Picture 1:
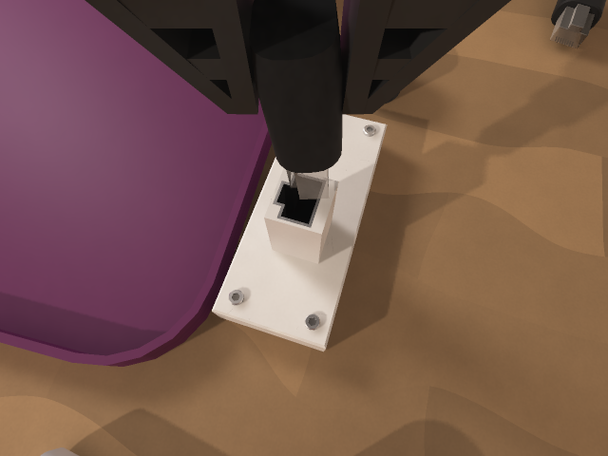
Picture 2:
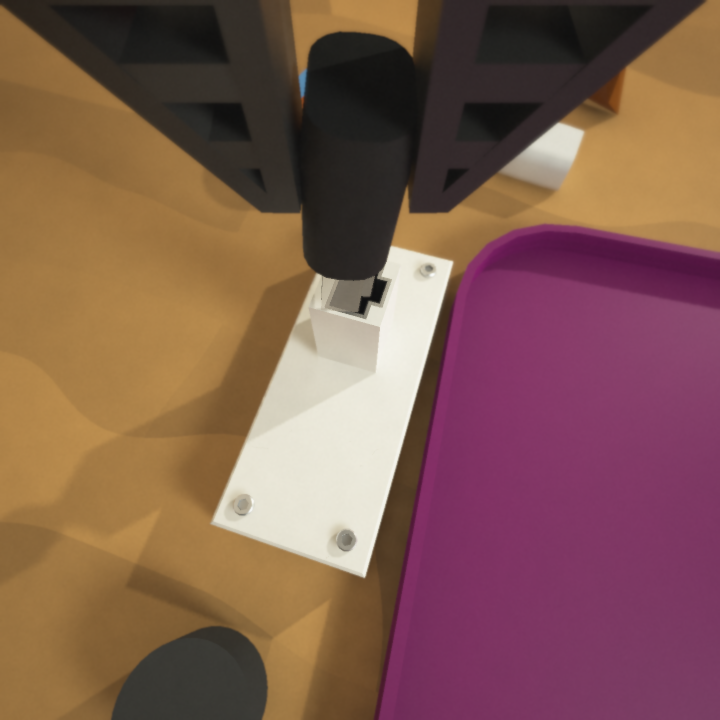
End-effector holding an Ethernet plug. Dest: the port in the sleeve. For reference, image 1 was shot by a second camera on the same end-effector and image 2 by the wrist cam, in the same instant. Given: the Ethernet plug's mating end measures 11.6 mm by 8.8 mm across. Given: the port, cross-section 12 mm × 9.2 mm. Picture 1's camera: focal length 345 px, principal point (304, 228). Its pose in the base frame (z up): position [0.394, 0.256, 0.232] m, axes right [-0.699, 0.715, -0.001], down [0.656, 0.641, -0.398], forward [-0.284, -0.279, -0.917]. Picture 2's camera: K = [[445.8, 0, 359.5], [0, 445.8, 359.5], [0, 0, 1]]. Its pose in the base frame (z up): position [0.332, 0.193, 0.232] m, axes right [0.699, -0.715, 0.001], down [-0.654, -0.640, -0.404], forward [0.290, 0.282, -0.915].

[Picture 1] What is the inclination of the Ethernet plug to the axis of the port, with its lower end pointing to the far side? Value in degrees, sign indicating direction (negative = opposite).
-1
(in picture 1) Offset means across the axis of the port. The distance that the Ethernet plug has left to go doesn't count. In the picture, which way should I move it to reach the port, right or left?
left
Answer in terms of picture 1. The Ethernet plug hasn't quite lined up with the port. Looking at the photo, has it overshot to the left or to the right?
It has overshot to the right.
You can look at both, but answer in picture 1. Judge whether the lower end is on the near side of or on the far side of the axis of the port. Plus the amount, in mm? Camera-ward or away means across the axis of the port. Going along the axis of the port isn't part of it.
Far side, 3.0 mm
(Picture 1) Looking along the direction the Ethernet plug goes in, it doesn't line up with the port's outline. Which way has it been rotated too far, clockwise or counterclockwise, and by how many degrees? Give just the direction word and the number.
counterclockwise 17
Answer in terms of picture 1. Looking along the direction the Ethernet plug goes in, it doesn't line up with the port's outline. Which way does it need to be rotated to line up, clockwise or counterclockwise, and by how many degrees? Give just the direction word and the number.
clockwise 17
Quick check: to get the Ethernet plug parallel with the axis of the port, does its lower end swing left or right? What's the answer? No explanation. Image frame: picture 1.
Left
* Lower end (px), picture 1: (314, 178)
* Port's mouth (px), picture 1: (302, 199)
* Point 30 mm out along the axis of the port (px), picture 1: (301, 112)
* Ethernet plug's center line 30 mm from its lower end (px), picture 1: (300, 72)
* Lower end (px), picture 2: (340, 283)
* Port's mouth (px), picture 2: (355, 285)
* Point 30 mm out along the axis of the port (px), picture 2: (354, 161)
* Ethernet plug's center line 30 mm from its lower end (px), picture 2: (354, 152)
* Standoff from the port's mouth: 4.9 mm
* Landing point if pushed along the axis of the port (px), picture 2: (341, 298)
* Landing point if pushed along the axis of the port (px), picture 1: (313, 188)
